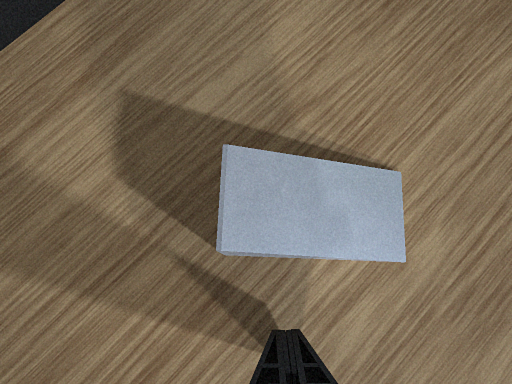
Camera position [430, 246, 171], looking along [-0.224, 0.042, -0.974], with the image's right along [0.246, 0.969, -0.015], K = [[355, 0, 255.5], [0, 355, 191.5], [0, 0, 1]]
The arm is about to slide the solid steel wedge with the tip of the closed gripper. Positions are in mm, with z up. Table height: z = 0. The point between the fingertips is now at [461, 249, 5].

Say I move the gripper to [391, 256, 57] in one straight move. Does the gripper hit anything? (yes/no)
no

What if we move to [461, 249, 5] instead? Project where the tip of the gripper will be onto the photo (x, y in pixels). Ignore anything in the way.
[284, 345]

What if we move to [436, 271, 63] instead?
[346, 274]

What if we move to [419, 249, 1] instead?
[261, 250]
